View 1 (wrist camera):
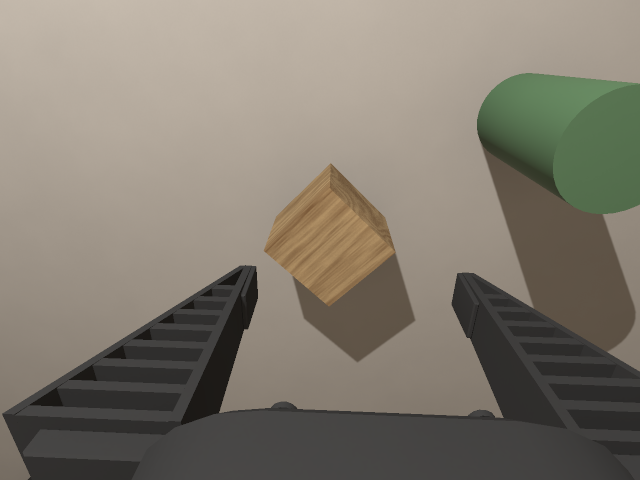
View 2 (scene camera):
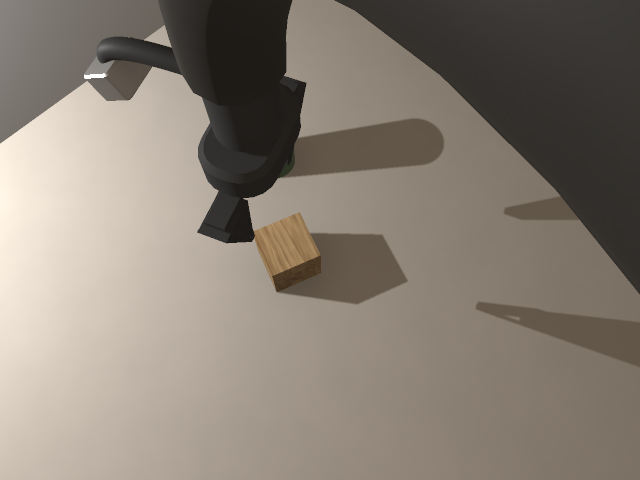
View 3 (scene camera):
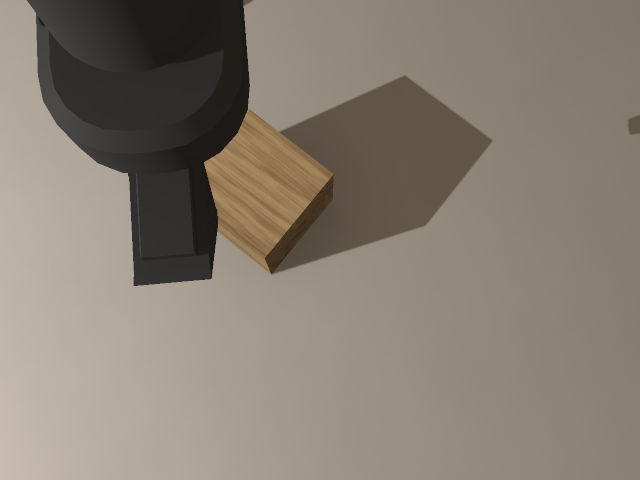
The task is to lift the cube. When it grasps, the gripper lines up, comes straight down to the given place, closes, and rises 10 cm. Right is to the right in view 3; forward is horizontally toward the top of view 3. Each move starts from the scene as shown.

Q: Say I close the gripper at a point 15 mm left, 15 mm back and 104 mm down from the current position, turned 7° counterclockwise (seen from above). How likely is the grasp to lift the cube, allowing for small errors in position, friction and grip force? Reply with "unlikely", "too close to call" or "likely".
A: unlikely

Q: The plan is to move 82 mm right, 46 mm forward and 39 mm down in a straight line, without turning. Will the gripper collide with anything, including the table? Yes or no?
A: No

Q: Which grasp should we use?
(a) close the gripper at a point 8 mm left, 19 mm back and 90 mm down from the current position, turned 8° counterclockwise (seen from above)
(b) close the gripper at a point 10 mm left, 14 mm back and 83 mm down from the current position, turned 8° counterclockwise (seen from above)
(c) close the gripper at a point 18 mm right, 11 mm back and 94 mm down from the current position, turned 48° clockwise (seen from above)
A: (c)

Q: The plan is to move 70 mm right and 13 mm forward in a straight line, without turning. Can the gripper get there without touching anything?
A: Yes

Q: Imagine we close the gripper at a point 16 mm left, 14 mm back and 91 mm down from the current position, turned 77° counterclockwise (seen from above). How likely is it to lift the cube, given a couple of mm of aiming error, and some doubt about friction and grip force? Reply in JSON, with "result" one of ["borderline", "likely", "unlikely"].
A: {"result": "unlikely"}

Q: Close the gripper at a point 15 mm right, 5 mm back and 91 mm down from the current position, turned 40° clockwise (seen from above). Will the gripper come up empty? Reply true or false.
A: false

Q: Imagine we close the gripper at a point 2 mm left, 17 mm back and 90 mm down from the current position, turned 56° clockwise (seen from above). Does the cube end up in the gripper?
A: No

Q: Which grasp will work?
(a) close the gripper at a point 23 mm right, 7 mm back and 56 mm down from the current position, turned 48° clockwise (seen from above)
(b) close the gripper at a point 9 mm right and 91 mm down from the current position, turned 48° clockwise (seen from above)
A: (b)

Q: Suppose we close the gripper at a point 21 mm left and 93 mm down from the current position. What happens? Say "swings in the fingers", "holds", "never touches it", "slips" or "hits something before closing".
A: slips

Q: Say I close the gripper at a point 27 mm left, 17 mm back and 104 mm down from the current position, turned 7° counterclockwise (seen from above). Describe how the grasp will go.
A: The fingers miss it, and close on air.
